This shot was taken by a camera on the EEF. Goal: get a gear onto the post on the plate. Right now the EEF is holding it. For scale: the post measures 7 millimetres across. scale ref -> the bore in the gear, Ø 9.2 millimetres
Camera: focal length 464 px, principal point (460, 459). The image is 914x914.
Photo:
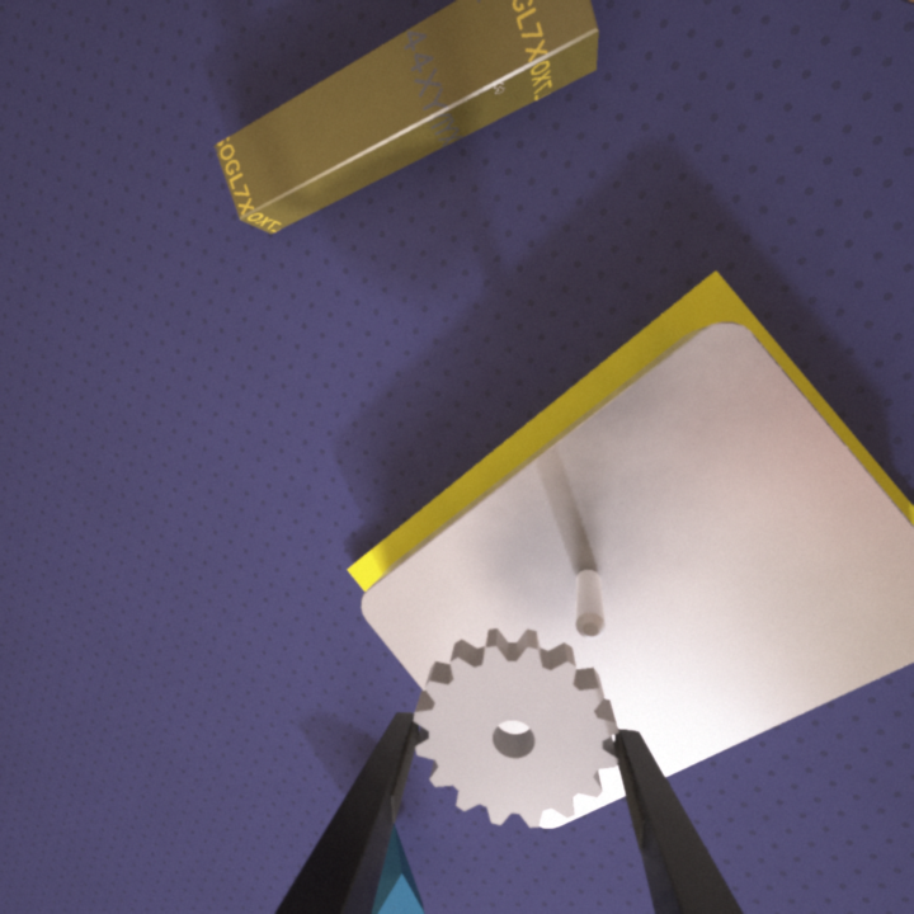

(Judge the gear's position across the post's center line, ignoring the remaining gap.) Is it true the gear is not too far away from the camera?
No
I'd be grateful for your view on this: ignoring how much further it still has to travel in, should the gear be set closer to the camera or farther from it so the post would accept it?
closer
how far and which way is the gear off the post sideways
16 mm left
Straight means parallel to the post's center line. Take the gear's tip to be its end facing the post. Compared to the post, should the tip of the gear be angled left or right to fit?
Right.
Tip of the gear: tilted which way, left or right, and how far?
7° to the left
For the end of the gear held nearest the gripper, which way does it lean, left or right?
right
